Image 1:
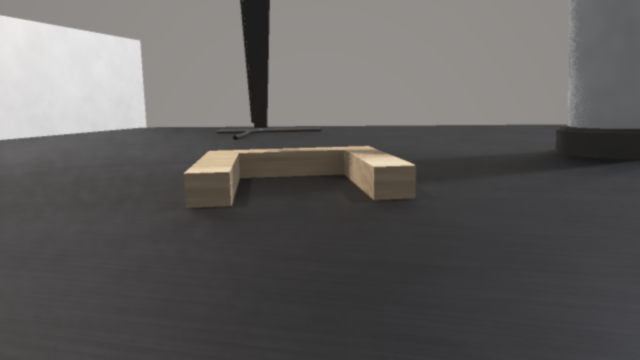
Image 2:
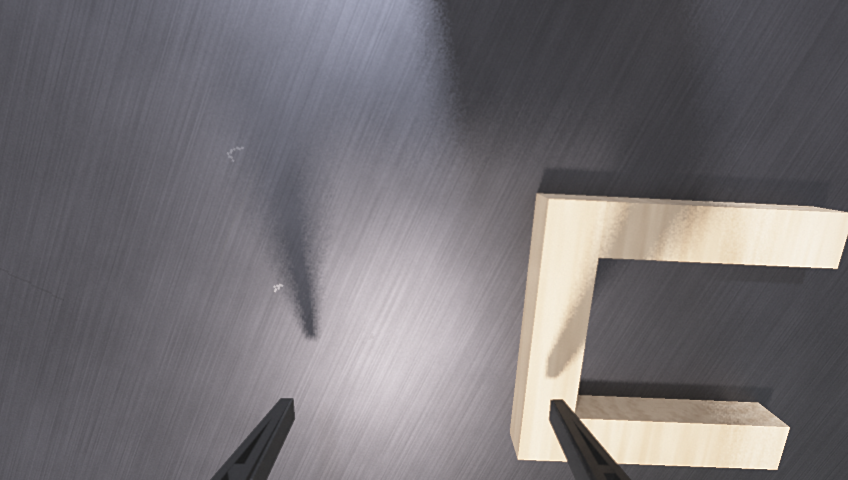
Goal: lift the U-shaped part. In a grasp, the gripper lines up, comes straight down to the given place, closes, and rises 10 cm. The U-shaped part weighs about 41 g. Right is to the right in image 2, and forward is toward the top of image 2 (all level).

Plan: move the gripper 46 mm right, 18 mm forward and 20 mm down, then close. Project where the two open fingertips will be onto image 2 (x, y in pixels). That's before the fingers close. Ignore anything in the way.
[435, 327] and [662, 328]

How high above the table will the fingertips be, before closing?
7 mm

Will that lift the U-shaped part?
Yes

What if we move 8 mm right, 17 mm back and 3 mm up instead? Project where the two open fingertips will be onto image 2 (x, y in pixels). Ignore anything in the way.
[319, 461] and [572, 462]

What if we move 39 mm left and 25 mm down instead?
[213, 366] and [428, 367]
